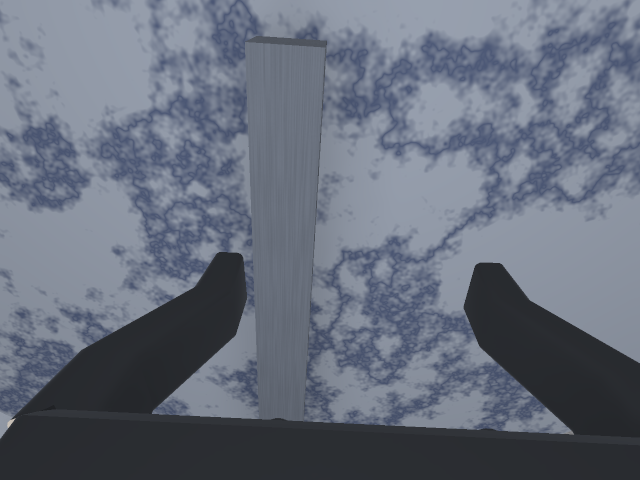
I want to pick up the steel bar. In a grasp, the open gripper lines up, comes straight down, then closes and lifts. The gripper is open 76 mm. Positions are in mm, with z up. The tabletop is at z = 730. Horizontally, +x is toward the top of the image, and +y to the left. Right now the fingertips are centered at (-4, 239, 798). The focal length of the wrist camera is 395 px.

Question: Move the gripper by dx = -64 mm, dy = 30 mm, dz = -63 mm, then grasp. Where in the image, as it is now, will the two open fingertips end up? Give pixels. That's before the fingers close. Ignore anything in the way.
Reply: (225, 299) and (359, 304)

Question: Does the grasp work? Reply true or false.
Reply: true

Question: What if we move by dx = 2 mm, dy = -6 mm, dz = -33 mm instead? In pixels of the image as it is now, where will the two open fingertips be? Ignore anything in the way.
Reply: (275, 225) and (462, 232)

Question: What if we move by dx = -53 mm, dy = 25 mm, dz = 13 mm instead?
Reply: (187, 407) and (384, 417)

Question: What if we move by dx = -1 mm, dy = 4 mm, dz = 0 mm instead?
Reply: (234, 279) and (457, 288)
